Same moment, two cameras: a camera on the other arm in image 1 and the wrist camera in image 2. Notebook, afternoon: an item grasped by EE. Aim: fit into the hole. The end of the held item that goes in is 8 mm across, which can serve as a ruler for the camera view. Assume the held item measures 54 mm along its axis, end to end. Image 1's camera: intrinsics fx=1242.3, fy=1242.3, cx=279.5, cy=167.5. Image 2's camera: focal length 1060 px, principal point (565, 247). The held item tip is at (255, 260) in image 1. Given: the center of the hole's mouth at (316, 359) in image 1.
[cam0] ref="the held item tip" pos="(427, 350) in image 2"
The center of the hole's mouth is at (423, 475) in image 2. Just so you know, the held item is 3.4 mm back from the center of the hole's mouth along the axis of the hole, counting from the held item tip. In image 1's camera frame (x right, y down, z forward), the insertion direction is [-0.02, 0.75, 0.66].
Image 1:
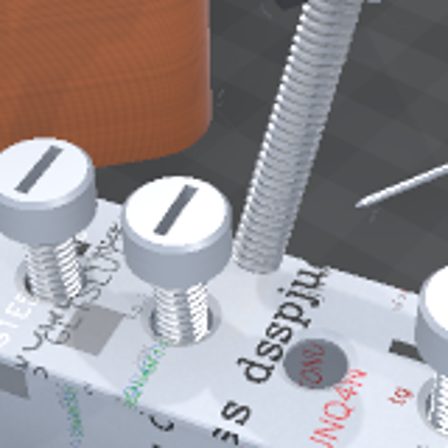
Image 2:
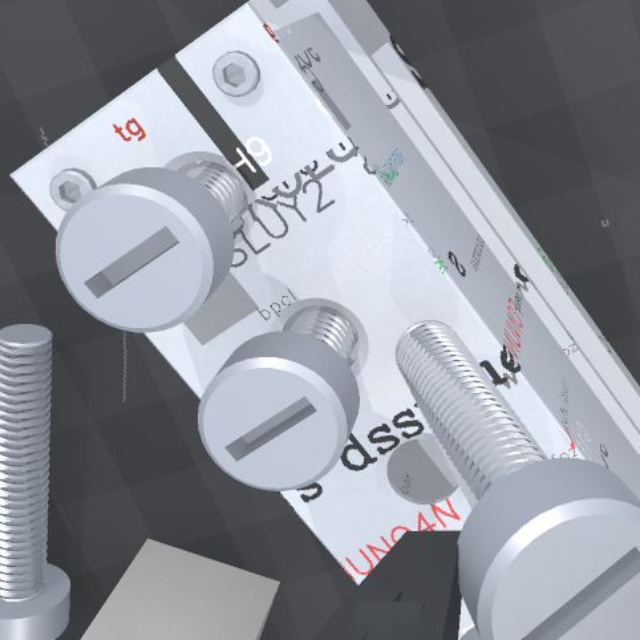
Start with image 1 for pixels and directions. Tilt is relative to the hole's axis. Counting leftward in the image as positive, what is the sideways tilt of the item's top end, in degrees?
-14°
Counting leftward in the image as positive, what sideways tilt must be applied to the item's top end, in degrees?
14°
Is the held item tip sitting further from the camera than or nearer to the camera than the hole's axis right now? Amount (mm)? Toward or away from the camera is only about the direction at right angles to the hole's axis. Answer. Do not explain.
further, 16.0 mm
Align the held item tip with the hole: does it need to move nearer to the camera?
yes
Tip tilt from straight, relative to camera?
14° toward the camera.
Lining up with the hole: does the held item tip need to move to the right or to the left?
right
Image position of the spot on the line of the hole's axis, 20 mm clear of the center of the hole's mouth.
(321, 261)
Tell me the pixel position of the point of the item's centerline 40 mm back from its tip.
(328, 20)
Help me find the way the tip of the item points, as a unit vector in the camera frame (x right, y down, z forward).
[-0.26, 0.86, 0.45]
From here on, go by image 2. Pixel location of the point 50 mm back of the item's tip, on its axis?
(566, 573)
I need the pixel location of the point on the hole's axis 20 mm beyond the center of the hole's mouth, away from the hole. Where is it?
(398, 571)
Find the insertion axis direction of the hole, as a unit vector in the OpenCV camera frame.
[0.00, -0.31, 0.95]
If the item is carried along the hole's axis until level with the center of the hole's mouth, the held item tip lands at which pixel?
(431, 339)
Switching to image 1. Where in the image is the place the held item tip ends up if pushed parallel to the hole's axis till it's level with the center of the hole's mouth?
(255, 275)
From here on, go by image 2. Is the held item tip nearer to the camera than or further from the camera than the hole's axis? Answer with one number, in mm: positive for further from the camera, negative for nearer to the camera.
-18.2
